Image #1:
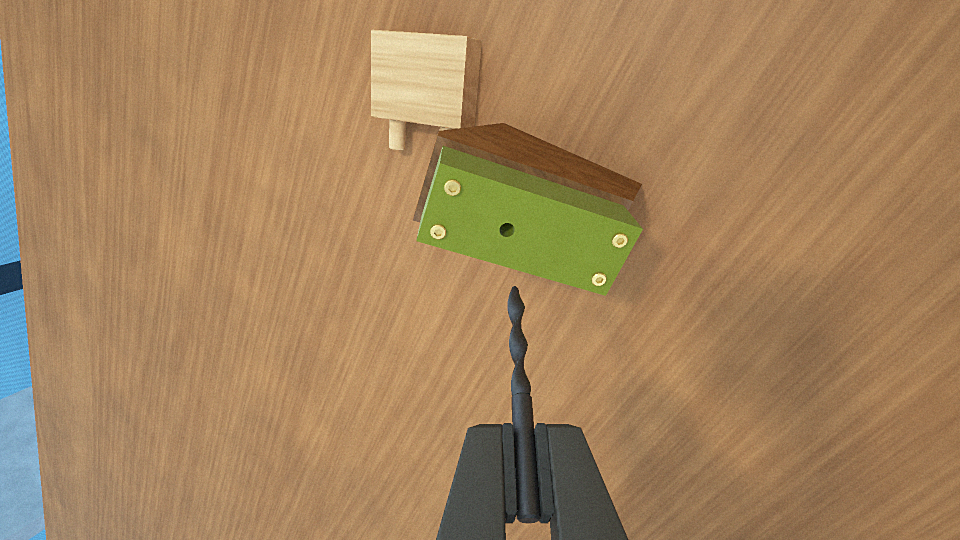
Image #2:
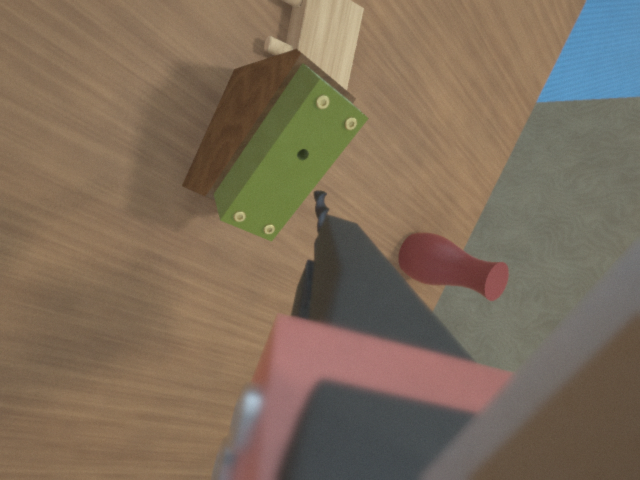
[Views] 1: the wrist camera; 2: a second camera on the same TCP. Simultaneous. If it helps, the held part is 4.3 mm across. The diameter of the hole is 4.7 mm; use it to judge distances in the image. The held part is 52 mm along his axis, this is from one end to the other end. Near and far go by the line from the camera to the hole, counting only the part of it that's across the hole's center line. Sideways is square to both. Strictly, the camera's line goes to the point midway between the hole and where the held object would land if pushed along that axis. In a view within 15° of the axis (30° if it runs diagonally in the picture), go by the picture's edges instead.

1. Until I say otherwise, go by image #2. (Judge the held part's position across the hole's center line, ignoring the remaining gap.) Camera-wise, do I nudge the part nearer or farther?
farther
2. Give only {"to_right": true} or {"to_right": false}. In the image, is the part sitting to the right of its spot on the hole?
{"to_right": false}
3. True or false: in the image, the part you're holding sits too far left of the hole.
True
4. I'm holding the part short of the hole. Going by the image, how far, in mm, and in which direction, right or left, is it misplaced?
2 mm, left
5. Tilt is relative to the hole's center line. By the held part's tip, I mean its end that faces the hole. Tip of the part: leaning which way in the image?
Right
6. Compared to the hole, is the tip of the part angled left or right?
Right.
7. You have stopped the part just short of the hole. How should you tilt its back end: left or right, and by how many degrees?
Right, 10°
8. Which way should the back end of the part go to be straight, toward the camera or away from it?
Away from the camera, by 15°.
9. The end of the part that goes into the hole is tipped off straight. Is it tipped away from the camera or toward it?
away
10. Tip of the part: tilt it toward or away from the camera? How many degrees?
Toward, 15°
